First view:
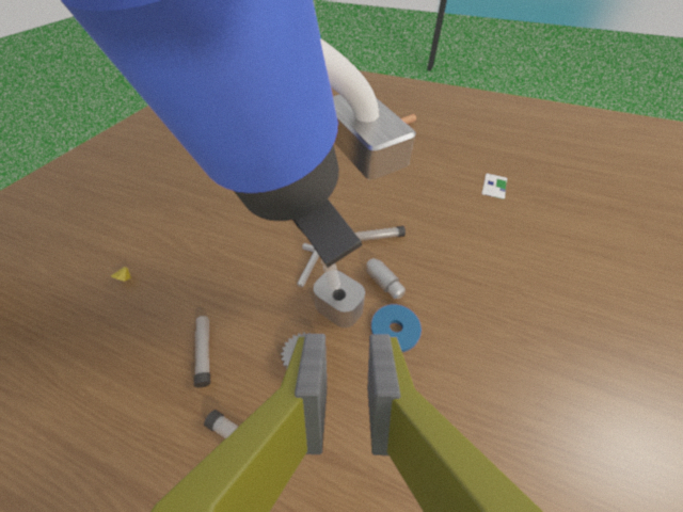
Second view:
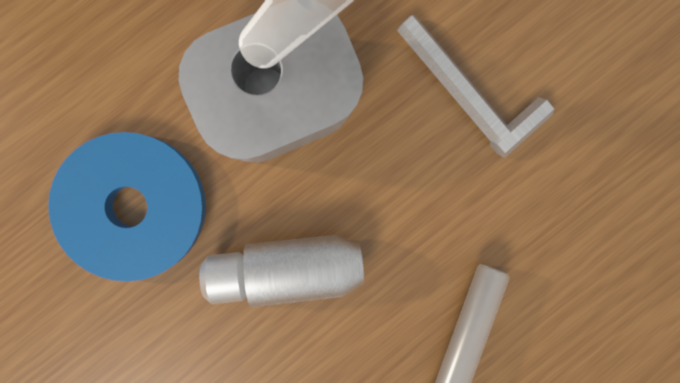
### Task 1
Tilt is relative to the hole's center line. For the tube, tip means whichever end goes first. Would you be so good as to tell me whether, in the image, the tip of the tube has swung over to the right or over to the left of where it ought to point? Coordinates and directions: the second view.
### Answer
It has swung 20° over to the left.
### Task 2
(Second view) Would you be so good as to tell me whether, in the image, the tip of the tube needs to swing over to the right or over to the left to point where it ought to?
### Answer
It needs to swing 20° over to the right.
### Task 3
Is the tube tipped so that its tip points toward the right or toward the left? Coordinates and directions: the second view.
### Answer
Its tip points toward the left.
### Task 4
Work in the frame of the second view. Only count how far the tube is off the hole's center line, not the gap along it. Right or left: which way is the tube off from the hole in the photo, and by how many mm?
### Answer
Right, 2.3 mm
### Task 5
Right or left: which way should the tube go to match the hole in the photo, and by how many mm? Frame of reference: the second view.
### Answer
Left, 2.3 mm
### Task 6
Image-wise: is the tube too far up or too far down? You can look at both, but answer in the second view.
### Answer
Too far up
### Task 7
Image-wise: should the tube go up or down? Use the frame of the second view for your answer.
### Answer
Down
